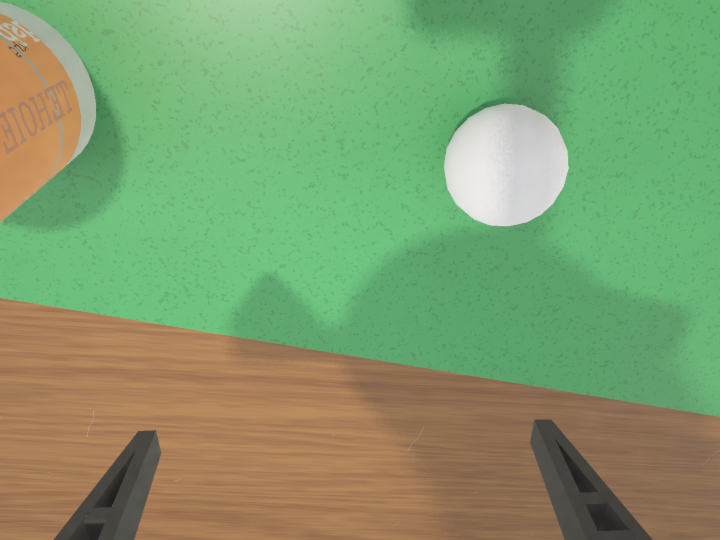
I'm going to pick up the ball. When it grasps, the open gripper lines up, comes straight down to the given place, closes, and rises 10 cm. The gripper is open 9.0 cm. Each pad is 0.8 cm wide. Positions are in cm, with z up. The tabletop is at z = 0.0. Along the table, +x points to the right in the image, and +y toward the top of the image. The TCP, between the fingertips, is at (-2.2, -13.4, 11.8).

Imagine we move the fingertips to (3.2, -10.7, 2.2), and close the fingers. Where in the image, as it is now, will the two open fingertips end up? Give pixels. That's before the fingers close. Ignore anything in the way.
(365, 185) and (611, 181)

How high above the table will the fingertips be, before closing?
2.2 cm

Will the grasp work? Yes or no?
Yes

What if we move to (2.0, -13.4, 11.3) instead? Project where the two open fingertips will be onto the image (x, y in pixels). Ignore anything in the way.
(333, 423) and (690, 413)

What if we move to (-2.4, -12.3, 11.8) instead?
(141, 409) and (529, 398)

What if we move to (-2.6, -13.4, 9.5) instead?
(162, 379) and (491, 371)

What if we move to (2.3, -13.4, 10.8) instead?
(346, 409) and (693, 400)

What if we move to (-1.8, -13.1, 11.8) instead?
(171, 432) and (548, 421)

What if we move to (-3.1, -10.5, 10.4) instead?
(114, 310) and (495, 301)
